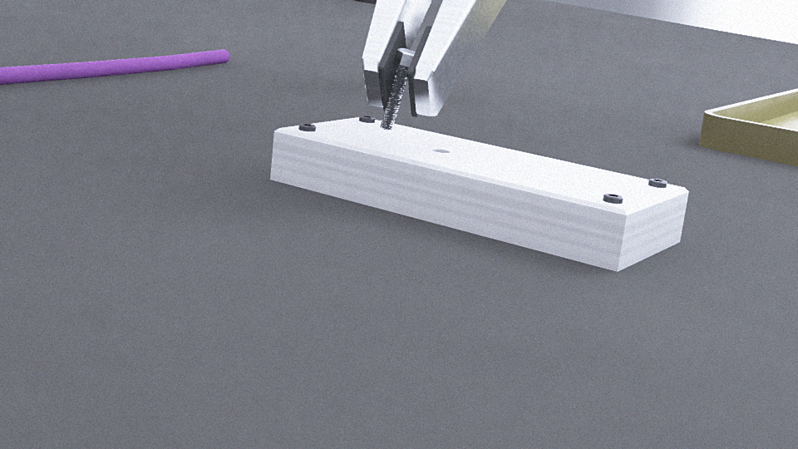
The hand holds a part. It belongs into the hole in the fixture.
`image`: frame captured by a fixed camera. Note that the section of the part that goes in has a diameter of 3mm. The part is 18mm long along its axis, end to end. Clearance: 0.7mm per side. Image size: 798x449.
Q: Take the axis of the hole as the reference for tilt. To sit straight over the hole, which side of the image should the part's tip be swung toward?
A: Right
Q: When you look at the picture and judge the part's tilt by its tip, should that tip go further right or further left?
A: The tip should go further right.
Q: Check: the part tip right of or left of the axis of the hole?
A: left
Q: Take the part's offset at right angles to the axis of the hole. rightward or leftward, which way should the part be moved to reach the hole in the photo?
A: rightward
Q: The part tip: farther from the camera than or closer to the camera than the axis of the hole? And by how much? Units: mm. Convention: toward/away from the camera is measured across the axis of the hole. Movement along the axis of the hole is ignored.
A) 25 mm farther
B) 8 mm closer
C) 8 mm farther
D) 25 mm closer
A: B
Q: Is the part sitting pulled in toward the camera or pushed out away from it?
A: Pulled in toward the camera, 8 mm.
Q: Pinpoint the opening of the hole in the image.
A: [441, 151]
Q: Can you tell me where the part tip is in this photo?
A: [385, 128]
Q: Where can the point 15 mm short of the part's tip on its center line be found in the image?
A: [405, 64]
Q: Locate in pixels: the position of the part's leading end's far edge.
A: [386, 126]
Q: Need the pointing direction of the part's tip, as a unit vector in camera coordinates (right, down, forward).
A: [-0.29, 0.90, 0.32]
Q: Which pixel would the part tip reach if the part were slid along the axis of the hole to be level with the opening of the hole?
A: [383, 151]
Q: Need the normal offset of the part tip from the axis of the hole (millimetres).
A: 16 mm
